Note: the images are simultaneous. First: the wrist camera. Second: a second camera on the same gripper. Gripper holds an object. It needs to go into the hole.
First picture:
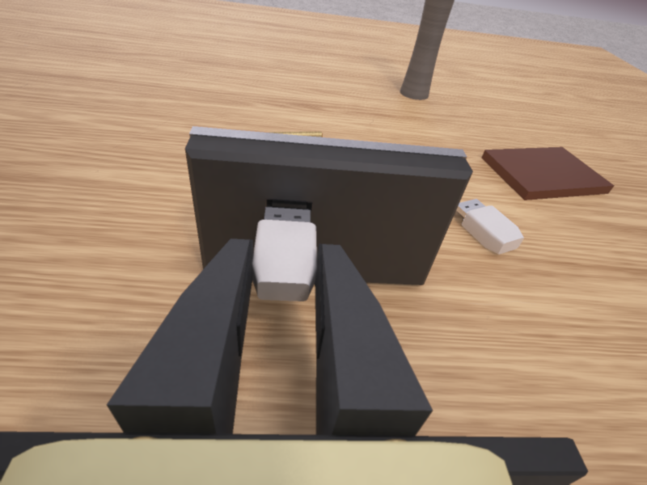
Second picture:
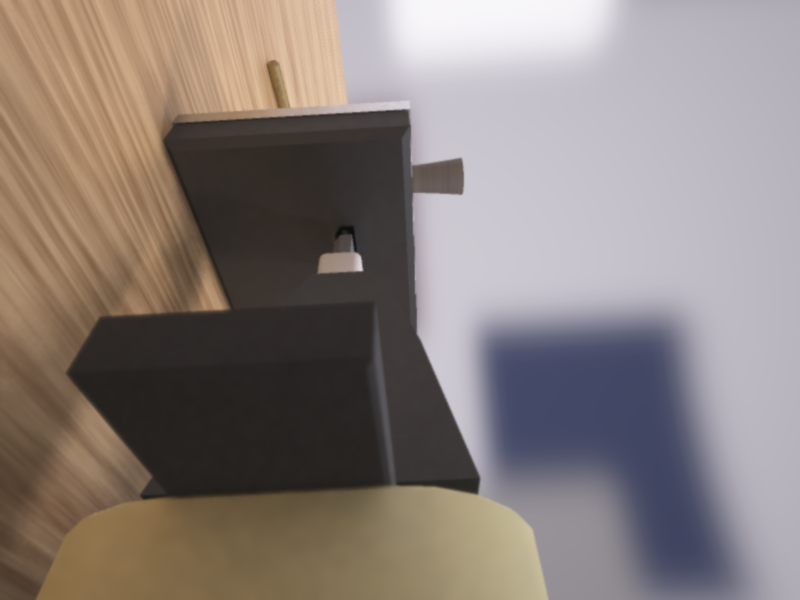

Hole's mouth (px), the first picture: [289, 207]
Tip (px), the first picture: [287, 213]
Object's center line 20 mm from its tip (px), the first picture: [285, 257]
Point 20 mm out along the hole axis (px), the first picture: [286, 249]
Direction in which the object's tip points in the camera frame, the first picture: [-0.03, -0.68, 0.73]
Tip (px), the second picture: [346, 256]
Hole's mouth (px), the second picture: [347, 250]
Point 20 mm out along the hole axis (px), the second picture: [342, 302]
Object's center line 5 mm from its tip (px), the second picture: [345, 269]
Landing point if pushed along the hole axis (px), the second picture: [346, 249]
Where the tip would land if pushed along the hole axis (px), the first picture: [288, 207]
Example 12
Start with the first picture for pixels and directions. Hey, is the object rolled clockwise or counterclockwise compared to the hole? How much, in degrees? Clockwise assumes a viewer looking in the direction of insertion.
0°
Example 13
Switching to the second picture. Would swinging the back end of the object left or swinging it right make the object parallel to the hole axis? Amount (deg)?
0°
